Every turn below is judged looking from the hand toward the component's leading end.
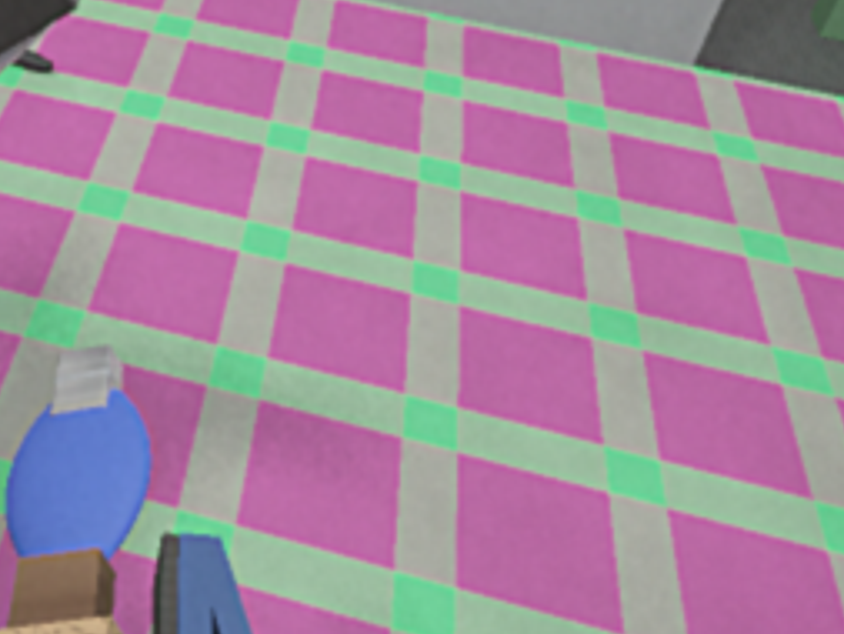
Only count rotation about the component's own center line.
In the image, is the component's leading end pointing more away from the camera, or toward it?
away

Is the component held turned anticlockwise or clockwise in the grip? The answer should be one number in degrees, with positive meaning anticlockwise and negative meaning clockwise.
24.5

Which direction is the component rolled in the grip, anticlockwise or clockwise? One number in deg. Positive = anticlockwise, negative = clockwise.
24.5
